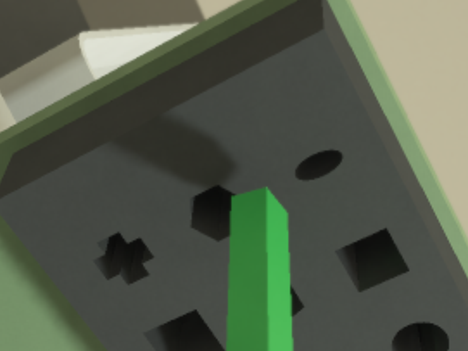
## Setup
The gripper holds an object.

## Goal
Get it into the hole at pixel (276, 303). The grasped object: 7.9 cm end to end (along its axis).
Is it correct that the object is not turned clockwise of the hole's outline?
Yes
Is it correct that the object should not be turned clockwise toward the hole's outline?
No
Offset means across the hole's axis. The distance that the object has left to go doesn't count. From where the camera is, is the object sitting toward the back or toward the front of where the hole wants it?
front
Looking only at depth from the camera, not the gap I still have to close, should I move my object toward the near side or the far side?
Toward the far side.
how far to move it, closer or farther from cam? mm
farther, 23 mm
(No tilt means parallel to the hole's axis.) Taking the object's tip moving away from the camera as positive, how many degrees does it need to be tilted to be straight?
2.8°
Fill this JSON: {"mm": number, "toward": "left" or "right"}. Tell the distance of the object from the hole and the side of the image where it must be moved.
{"mm": 4, "toward": "right"}
